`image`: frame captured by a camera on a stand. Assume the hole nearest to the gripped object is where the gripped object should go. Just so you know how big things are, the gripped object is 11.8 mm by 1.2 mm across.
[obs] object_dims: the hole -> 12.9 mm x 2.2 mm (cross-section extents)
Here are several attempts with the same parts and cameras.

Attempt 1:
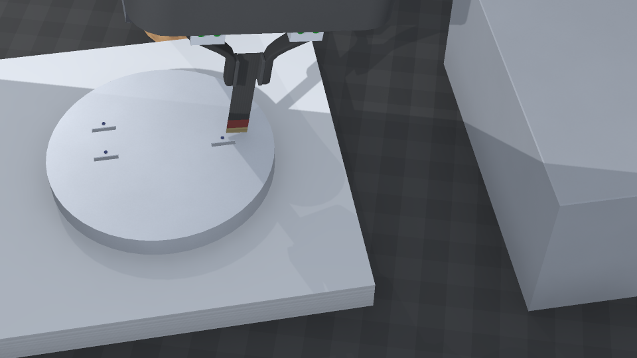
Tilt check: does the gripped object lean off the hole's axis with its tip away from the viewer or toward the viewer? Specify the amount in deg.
Toward, 1 degree
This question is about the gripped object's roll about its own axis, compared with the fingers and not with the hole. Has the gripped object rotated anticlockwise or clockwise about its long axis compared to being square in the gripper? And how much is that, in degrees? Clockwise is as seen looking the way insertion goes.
0 degrees
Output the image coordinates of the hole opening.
(223, 143)
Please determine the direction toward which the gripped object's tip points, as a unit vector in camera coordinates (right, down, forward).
[-0.17, 0.66, 0.73]

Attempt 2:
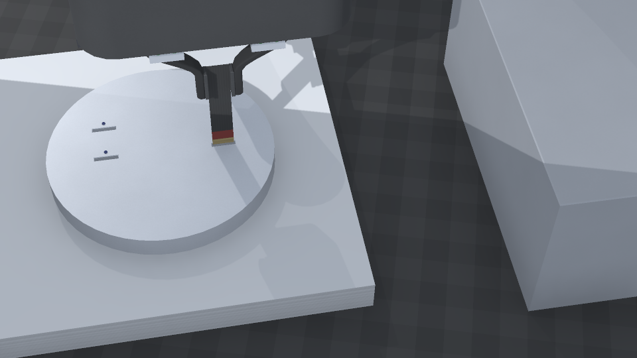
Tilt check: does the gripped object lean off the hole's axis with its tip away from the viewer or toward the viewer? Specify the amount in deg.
0 degrees
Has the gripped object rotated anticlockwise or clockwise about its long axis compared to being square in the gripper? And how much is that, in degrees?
0 degrees
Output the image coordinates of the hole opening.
(223, 143)
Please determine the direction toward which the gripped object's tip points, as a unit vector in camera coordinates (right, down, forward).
[-0.02, 0.64, 0.76]

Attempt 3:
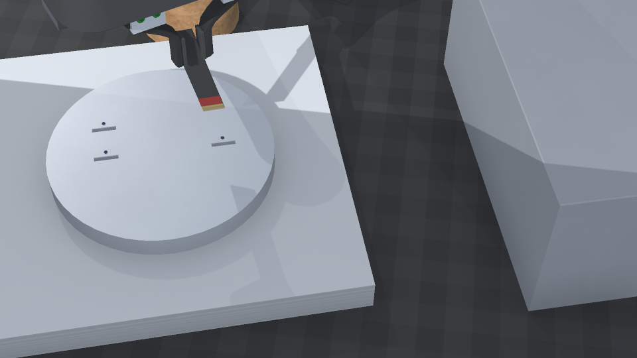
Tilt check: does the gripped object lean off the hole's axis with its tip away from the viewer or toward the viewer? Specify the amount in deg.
0 degrees
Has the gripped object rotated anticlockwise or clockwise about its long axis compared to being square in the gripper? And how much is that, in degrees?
Clockwise, 30 degrees
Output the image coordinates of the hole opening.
(223, 143)
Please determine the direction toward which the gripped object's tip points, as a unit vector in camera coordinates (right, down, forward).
[0.20, 0.61, 0.77]

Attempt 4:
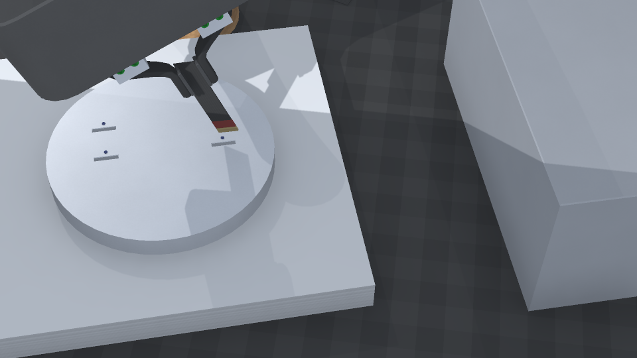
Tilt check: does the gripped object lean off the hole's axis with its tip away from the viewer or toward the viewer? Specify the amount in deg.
Away, 2 degrees
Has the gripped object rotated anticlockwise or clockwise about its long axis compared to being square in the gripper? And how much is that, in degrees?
Clockwise, 30 degrees
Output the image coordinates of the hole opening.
(223, 143)
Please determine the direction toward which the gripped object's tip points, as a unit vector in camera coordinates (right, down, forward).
[0.32, 0.56, 0.76]

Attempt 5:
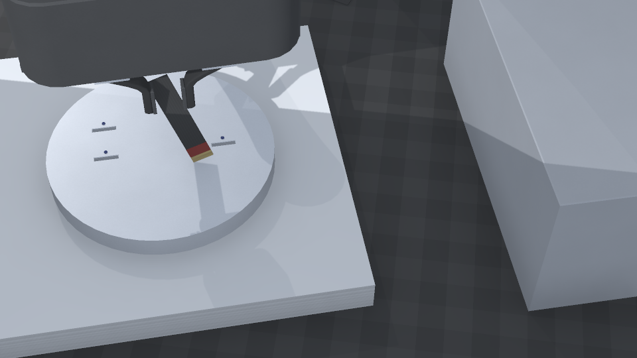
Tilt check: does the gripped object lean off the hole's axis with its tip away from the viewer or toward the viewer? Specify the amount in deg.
Toward, 8 degrees
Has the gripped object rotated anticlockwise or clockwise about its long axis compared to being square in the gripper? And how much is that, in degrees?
Clockwise, 2 degrees
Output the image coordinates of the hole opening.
(223, 143)
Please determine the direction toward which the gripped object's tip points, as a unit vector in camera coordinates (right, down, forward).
[0.33, 0.67, 0.66]

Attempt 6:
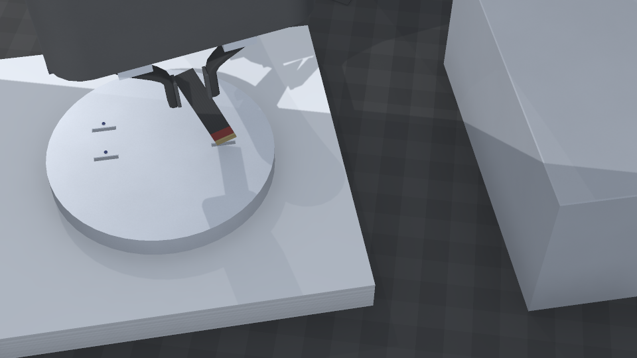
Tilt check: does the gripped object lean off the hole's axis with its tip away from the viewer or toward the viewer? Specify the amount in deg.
Away, 2 degrees
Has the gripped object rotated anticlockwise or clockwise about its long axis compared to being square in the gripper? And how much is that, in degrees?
Clockwise, 5 degrees
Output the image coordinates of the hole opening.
(223, 143)
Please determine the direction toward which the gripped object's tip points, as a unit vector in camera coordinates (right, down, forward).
[0.31, 0.56, 0.77]

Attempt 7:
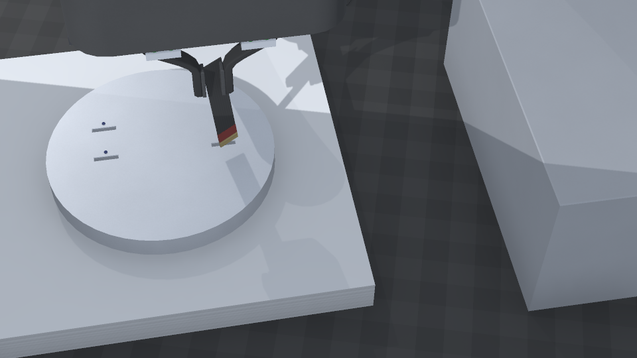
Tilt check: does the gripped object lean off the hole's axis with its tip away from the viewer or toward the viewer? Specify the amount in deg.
Toward, 2 degrees
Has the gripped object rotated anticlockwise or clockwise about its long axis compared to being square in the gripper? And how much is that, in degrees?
Anticlockwise, 29 degrees
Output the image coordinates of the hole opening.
(223, 143)
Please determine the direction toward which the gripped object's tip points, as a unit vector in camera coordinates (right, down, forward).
[0.08, 0.65, 0.75]

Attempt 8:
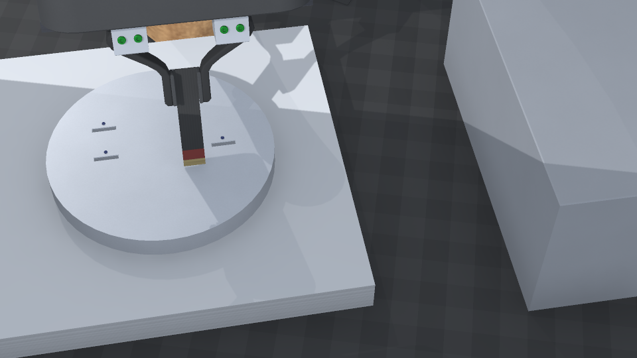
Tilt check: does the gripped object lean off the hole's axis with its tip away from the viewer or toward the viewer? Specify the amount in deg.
Toward, 16 degrees
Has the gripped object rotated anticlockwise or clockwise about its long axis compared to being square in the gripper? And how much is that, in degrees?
0 degrees
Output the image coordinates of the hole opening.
(223, 143)
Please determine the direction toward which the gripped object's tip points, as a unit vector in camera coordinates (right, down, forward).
[0.02, 0.83, 0.56]
